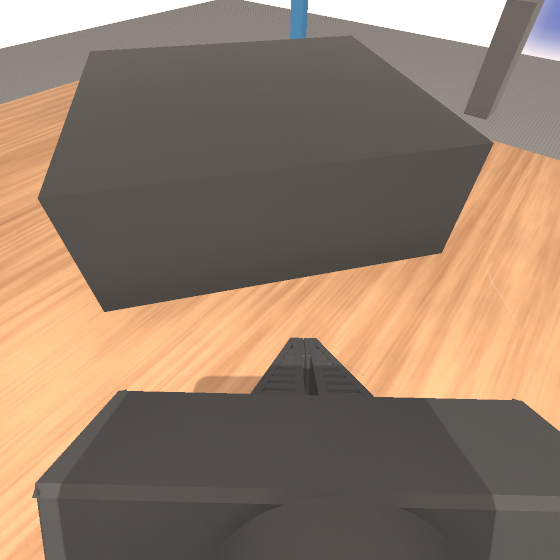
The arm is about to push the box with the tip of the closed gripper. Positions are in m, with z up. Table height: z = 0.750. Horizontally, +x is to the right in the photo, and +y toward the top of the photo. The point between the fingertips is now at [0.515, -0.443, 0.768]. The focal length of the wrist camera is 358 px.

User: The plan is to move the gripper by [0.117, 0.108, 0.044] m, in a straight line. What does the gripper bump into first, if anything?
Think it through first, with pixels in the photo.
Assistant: Path of the gripper's tip: [302, 356] to [503, 151]
Height above the table: 0.018 m to 0.062 m
After 0.122 m, a finger hits the box at [450, 180].
Answer: The box

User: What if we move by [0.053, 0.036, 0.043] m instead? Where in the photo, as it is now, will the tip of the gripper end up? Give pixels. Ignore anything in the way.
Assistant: [426, 234]

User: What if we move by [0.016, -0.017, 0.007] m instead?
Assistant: [342, 383]

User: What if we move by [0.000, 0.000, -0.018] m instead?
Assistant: [300, 374]
